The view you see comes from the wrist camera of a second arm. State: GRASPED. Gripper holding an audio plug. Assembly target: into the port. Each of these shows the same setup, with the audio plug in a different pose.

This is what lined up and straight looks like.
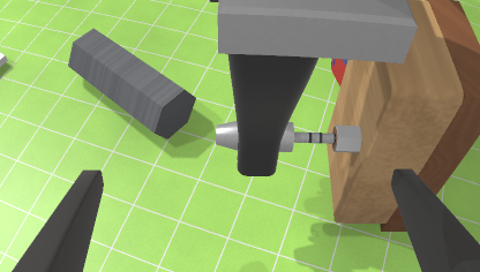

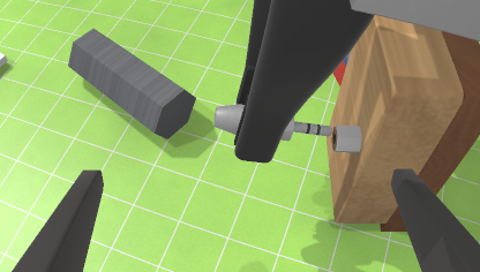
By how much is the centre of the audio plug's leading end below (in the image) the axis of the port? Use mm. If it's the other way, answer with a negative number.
-2
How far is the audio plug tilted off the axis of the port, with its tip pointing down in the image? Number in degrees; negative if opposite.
+5
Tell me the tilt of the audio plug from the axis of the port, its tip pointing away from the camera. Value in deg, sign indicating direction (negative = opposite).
+7
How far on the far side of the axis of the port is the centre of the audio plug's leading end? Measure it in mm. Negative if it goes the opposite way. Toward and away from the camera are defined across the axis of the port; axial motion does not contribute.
+2
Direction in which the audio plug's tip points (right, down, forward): [0.98, 0.11, 0.14]

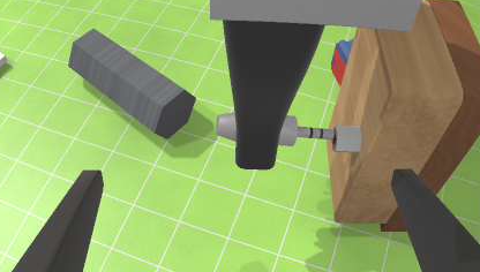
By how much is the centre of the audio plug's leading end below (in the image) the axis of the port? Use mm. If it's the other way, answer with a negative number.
-1
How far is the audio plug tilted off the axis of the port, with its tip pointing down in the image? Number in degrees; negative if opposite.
+3
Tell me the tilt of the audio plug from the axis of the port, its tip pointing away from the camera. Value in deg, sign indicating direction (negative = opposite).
+10
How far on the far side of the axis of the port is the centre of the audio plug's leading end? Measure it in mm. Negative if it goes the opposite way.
+1
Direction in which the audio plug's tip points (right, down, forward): [0.98, 0.07, 0.19]

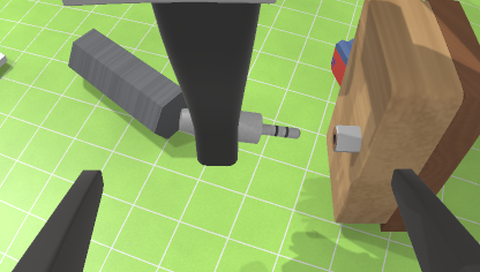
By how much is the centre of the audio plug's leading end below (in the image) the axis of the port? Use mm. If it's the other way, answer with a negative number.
-1
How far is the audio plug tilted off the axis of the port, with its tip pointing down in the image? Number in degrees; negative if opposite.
+5
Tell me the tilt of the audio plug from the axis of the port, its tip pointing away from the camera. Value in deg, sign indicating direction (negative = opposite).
+13
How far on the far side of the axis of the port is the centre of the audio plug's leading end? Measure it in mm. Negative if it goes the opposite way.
0
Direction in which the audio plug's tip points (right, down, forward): [0.96, 0.10, 0.25]

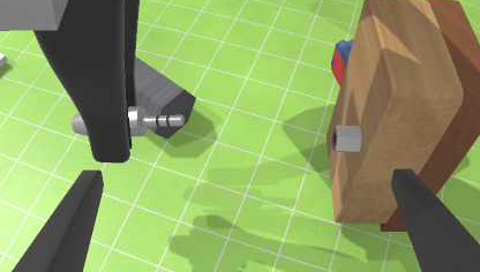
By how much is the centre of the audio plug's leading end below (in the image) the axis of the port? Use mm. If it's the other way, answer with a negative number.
-4
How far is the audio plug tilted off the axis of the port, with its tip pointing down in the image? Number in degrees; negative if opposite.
-3
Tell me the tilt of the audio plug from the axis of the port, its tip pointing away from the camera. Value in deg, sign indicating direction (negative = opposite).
-11
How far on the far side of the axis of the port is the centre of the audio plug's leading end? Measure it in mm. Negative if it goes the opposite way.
-4
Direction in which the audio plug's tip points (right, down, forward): [0.99, 0.00, -0.17]

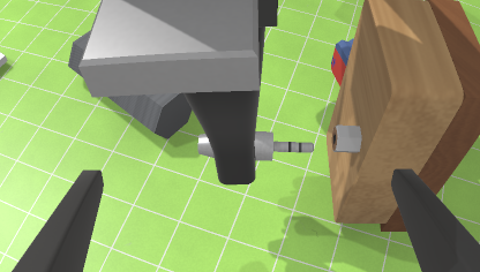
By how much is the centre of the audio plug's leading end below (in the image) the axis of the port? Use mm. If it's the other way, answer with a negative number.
+3
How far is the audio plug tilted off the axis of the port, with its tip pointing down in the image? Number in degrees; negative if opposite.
0
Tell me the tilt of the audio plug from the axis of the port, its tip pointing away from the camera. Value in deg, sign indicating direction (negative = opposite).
0
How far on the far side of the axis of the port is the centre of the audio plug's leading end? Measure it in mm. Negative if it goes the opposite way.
+5
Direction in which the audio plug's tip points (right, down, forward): [1.00, 0.03, 0.02]

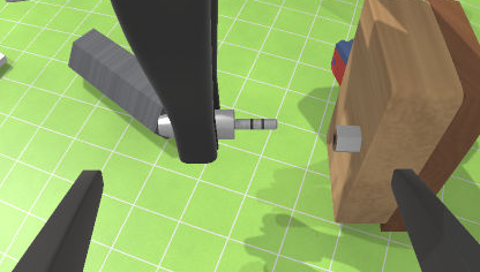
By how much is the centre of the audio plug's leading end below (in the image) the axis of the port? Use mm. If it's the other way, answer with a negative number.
-4
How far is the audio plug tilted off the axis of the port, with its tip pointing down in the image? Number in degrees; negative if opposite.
-2
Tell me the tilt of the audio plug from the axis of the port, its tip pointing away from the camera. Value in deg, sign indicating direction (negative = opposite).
-3
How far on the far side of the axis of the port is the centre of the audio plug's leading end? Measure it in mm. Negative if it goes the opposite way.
+1
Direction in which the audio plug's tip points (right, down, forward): [1.00, -0.01, -0.04]

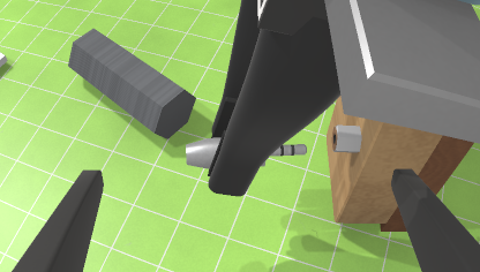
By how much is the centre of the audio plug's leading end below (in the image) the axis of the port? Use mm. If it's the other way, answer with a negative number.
+4
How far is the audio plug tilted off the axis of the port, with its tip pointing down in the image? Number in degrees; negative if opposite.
-4
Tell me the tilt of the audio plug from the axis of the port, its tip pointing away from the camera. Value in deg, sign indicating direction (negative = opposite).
+5
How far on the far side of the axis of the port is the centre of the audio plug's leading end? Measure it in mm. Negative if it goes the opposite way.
-1
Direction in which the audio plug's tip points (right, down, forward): [0.99, -0.05, 0.10]
